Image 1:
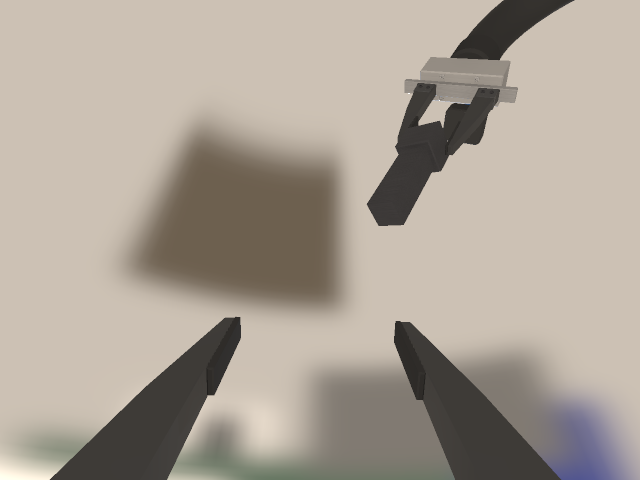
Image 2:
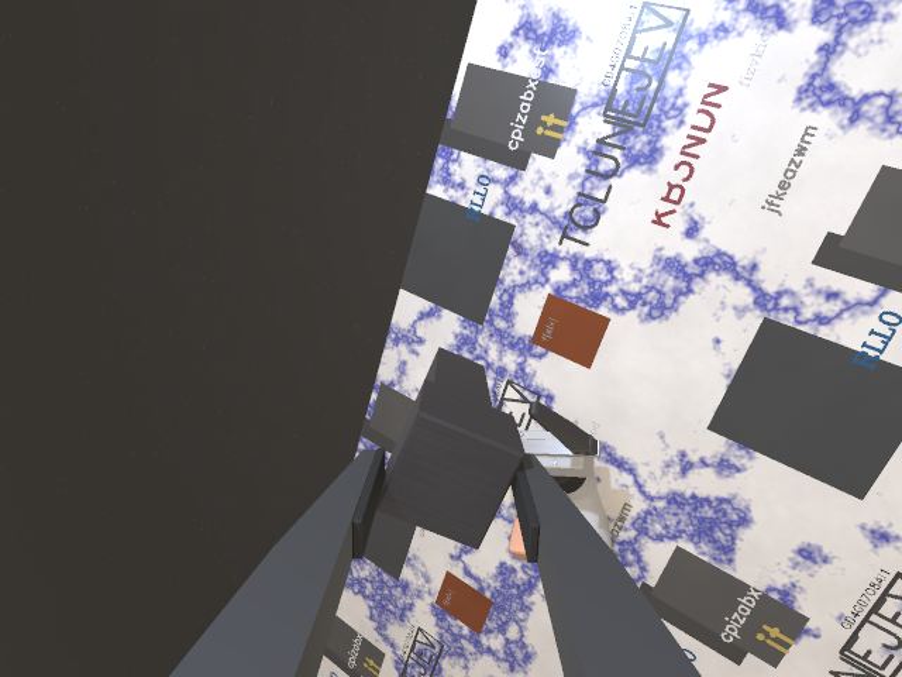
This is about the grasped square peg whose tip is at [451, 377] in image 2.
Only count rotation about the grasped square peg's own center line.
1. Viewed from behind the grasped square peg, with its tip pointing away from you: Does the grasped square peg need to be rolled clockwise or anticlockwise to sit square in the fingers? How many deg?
anticlockwise, 22°

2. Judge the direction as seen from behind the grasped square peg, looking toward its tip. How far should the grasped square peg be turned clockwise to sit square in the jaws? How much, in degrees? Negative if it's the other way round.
-22
